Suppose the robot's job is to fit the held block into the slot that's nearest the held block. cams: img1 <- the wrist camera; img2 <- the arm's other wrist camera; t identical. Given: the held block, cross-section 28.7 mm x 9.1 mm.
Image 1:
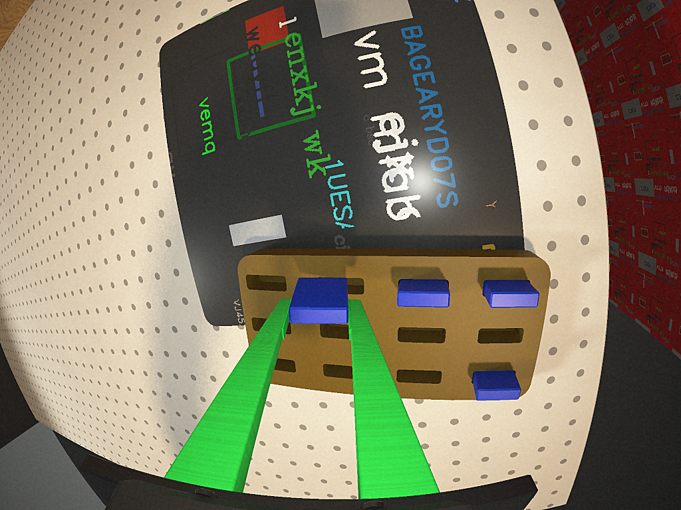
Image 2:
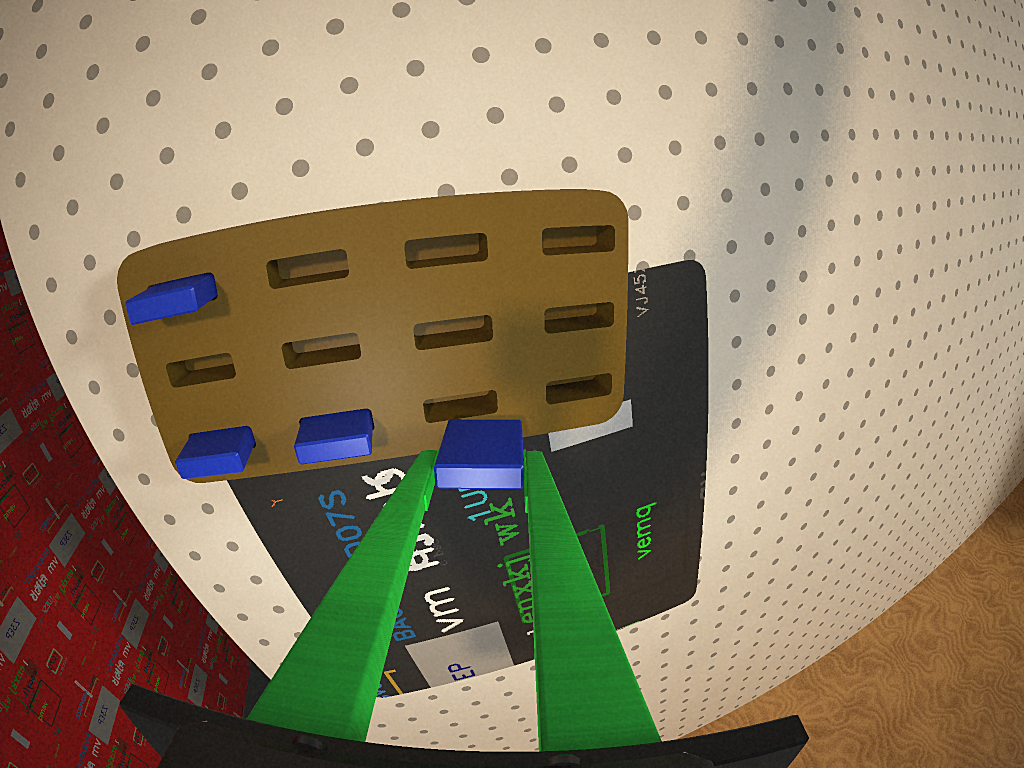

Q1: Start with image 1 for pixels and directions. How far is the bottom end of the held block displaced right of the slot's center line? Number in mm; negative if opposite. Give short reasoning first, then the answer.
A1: Leading end at (322, 284), slot at (339, 285)
Gap along the axis ≈ 12.7 mm
Pushed straight in, it lands at (328, 277)
Its miss has a component of 11.5 px left
Scale that way ≈ 1.56 px/mm
Offset = 11.5 / 1.56 = 7.4 mm
=> -7.4

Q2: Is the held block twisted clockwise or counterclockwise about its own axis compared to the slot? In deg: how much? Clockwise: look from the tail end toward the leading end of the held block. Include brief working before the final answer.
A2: Across its leading end, its midline runs from (299, 284) to (345, 284)
Matched to the slot, that would run from (299, 285) to (345, 282)
So it's rolled about 3° clockwise
=> clockwise, 3 deg

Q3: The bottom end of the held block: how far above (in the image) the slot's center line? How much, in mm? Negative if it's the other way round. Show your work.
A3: Leading end at (322, 284), slot at (339, 285)
Gap along the axis ≈ 12.7 mm
Pushed straight in, it lands at (328, 277)
Its miss has a component of 7.0 px up in the image
Scale that way ≈ 1.53 px/mm
Offset = 7.0 / 1.53 = 4.6 mm
=> 4.6

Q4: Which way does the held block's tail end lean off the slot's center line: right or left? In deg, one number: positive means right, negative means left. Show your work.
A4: Leading end at (322, 284)
30 mm back along its center line: (319, 307)
If it were straight, that would be at (305, 302)
The difference has a component of 13.6 px right
At about 1.9 px/mm, that's 13.6 / 1.9 = 7.2 mm
Its tail end leans asin(7.2 / 30) = 14° that way, so its leading end points left
=> 14

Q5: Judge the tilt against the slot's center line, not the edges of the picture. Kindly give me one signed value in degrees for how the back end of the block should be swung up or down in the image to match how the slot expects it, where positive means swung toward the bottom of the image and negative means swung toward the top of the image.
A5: -5°

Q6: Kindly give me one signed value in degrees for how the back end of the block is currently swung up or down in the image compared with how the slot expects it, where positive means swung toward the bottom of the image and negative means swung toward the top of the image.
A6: +5°
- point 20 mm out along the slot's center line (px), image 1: (331, 296)
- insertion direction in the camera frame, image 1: [0.24, -0.22, 0.95]
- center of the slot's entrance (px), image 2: (461, 406)
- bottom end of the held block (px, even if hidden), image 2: (485, 429)
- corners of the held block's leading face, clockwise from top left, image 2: (450, 420), (519, 420), (519, 437), (451, 437)
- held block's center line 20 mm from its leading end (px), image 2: (482, 451)
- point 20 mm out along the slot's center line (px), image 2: (469, 429)
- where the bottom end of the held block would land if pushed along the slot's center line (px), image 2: (479, 414)

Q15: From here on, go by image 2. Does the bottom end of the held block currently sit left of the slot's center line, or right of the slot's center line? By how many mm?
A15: right, 5.8 mm

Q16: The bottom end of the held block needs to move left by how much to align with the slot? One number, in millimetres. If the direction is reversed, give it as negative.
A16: 5.8
